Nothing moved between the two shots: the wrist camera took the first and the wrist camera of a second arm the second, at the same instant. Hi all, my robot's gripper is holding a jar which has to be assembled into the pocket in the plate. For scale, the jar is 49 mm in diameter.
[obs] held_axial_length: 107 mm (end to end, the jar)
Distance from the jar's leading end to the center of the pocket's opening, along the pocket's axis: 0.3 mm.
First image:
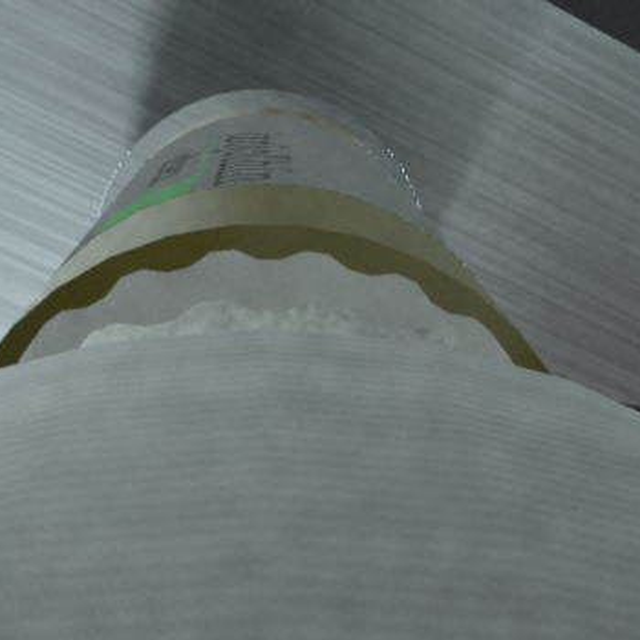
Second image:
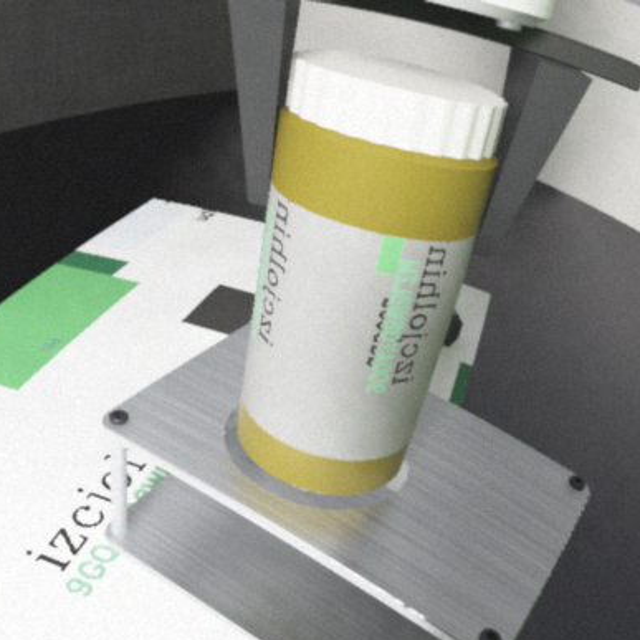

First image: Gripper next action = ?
It's lined up and straight, so push it straight in.
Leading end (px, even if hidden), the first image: (263,264)
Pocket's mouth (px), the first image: (259,266)
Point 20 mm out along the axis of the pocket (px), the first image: (258,299)
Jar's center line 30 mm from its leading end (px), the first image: (263,315)
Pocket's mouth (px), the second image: (317,443)
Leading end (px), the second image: (320,442)
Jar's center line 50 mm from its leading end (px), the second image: (356,290)
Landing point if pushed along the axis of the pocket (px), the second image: (319,442)
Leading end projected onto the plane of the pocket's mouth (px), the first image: (263,263)
